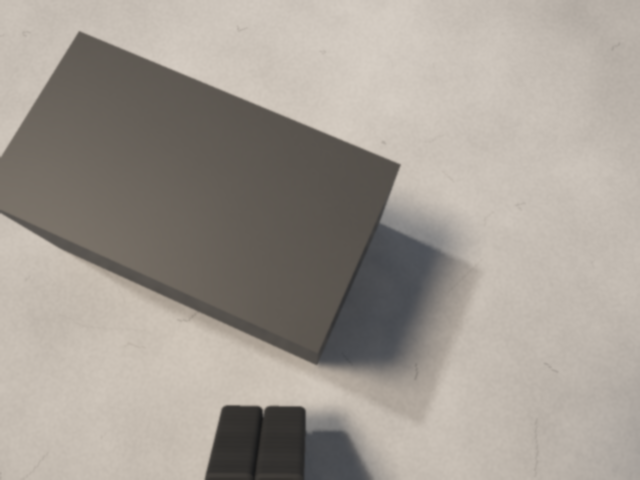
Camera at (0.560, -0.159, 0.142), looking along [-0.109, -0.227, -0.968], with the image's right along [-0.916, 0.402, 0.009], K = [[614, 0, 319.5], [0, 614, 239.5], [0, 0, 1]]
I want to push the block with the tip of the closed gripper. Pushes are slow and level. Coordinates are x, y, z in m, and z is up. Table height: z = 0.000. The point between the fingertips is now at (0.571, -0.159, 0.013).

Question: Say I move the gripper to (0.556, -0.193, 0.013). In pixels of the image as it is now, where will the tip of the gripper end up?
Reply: (269, 243)

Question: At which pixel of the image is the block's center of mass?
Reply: (208, 212)

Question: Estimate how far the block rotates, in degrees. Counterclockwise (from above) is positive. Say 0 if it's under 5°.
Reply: 28

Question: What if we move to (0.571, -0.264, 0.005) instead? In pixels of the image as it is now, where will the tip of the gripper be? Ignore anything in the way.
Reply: (107, 23)

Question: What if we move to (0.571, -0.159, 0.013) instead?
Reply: (266, 421)
